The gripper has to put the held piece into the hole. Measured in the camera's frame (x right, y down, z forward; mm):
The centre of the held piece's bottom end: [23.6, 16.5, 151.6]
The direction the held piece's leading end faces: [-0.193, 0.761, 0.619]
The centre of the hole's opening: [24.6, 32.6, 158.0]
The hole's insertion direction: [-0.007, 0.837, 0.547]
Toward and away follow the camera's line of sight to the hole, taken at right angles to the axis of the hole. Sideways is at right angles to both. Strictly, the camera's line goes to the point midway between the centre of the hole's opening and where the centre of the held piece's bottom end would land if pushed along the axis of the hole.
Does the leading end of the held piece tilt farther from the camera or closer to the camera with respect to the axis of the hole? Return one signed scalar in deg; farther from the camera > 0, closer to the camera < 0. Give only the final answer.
4

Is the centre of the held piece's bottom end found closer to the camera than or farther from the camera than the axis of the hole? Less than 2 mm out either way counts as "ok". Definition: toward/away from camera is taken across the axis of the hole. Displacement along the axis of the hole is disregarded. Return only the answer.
farther

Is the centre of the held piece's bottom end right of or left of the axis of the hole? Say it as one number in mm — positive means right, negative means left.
-2

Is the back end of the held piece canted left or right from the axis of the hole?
right
